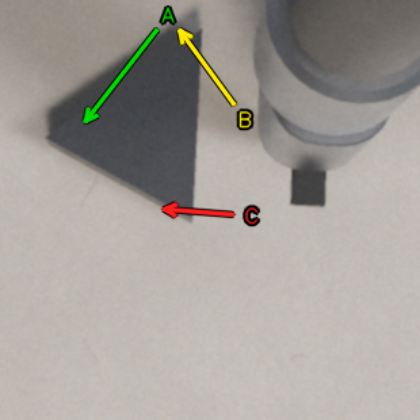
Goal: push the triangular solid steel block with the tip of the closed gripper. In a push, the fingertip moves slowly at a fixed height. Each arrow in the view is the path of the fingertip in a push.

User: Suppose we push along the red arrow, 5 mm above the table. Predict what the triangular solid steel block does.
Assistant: It slides, and turns clockwise by about 15° (seen from above).

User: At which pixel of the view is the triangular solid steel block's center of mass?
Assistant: [147, 131]

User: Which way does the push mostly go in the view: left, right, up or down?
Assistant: left

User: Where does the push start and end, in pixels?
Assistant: From [232, 214] to [164, 209]
